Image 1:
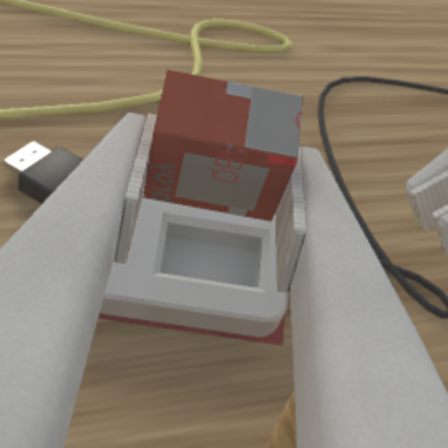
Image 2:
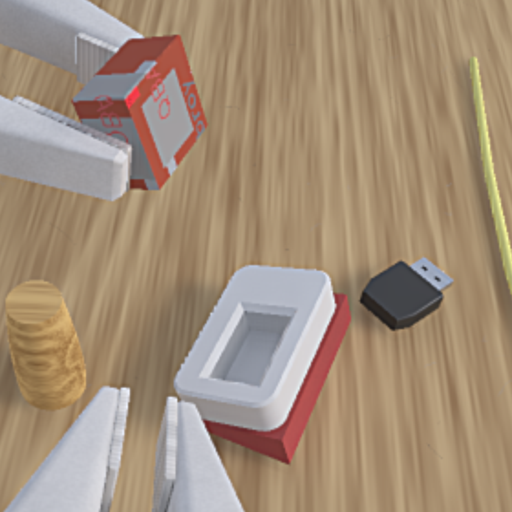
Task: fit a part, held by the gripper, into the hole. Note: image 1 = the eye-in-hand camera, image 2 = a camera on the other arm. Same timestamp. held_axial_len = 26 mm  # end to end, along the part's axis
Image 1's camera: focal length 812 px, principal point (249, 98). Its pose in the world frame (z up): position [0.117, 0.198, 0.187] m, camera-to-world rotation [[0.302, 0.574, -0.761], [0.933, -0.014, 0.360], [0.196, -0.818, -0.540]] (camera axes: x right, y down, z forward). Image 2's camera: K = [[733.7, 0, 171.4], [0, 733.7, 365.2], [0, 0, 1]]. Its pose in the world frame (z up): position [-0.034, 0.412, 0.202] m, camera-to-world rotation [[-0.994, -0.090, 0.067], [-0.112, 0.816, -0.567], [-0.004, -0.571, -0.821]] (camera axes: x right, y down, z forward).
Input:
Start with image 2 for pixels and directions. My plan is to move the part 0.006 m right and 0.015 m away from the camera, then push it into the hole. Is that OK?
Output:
Not yet. That move goes the wrong way. Move the part 0.006 m right and 0.015 m toward the camera. Then guide it straight in.
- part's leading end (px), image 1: (212, 179)
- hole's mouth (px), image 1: (213, 251)
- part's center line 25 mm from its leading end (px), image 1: (230, 115)
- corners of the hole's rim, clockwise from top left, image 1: (168, 219), (263, 234), (259, 285), (160, 270)
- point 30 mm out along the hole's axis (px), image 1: (229, 201)
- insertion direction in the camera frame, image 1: [-0.18, 0.59, 0.79]
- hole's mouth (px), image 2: (249, 342)
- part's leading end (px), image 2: (159, 157)
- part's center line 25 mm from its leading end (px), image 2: (127, 70)
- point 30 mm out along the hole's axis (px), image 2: (224, 270)
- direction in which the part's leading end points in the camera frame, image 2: [0.30, 0.65, 0.69]
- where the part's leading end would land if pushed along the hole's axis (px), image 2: (219, 319)
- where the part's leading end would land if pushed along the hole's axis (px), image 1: (180, 291)
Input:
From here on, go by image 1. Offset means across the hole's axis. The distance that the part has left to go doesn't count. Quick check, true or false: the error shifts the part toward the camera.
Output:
True
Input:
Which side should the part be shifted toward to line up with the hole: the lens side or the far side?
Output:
the far side
